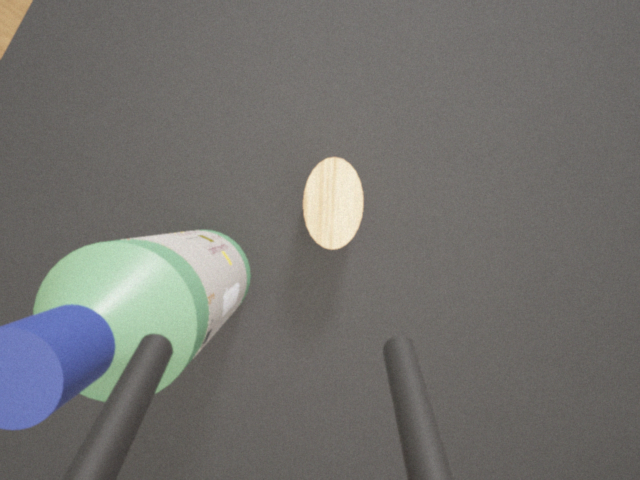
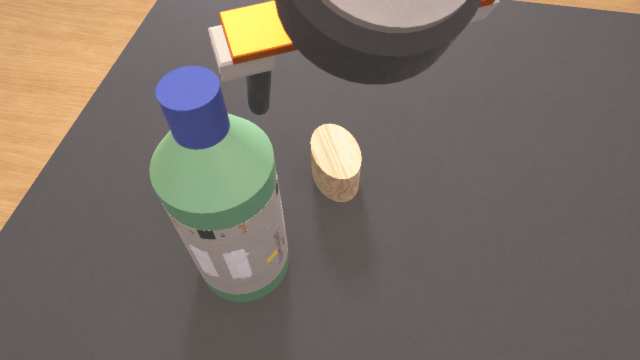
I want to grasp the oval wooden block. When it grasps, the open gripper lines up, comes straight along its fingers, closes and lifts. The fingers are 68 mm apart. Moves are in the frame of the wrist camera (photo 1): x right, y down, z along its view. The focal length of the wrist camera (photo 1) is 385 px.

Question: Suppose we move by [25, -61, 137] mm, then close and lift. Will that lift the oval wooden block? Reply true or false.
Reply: true

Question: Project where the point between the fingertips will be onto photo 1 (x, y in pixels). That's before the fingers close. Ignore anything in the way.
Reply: [336, 200]

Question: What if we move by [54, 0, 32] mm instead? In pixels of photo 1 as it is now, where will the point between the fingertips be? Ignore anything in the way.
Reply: [419, 323]

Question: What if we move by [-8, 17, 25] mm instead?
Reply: [264, 370]

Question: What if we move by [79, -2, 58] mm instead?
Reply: [456, 306]

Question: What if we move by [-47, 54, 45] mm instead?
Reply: [184, 437]

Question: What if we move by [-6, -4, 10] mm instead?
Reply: [264, 324]

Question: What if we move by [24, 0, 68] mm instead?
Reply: [340, 308]

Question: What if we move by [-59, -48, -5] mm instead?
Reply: [87, 195]

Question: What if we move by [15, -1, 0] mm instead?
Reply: [322, 342]
